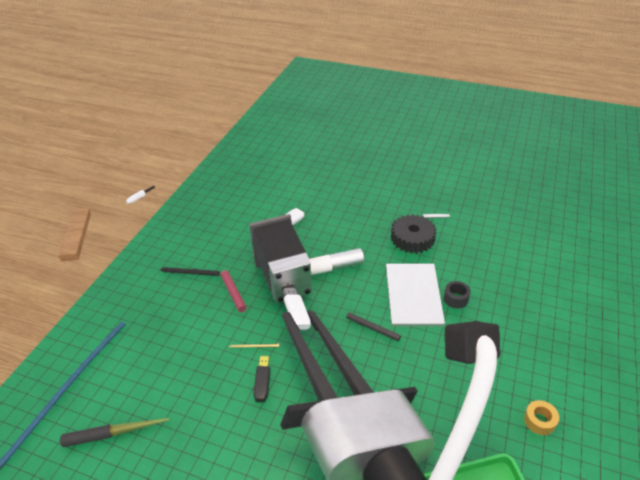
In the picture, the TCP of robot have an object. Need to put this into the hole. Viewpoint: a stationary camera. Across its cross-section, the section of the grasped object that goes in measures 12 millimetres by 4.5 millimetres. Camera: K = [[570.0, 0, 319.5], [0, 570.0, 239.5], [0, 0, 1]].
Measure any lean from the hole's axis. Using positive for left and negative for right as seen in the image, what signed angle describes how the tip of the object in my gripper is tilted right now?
-2.4°
